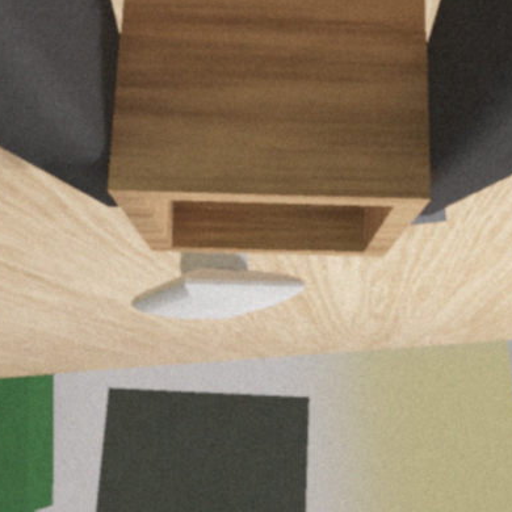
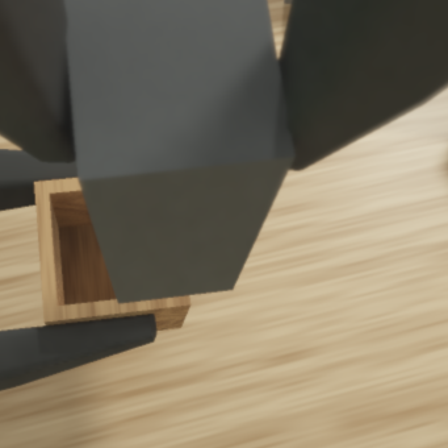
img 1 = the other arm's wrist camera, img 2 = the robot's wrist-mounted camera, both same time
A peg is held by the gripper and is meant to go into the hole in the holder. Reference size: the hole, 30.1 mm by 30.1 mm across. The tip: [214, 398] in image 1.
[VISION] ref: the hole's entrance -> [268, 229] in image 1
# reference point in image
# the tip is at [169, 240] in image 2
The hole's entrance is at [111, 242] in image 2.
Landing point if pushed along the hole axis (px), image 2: [164, 263]
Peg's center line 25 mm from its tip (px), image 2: [170, 212]
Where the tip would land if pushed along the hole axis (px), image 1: [220, 246]
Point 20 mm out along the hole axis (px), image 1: [264, 377]
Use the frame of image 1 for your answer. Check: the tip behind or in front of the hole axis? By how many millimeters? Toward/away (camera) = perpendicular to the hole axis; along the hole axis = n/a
13.4 mm behind
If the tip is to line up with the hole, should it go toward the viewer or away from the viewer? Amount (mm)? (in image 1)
13.4 mm toward
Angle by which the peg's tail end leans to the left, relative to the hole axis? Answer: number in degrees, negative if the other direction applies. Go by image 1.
+1.2
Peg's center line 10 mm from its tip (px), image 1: [209, 469]
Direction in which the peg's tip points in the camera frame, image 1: [0.04, -0.95, 0.30]
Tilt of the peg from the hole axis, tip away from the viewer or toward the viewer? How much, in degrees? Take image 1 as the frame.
2.7° away
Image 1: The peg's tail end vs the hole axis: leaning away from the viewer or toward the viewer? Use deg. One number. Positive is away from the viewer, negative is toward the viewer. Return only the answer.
-2.7
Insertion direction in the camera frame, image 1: [0.02, -0.97, 0.25]
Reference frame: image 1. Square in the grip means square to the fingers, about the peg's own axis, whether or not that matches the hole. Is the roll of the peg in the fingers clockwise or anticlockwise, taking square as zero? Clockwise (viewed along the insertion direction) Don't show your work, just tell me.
Anticlockwise
